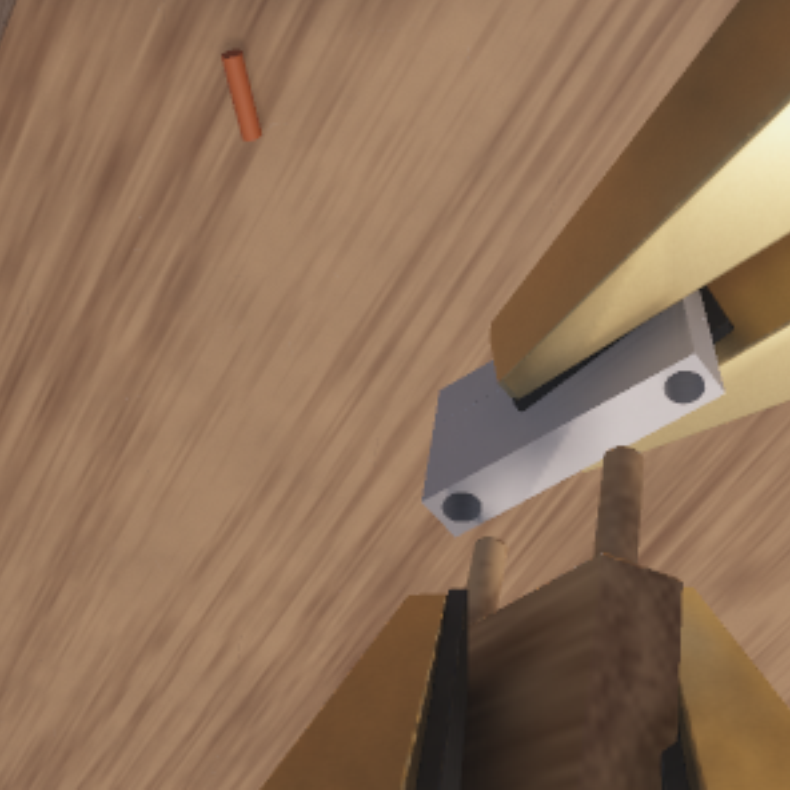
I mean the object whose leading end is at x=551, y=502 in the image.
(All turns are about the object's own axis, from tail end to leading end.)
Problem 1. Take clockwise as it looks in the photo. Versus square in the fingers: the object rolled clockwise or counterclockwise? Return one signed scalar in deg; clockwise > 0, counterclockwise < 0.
27
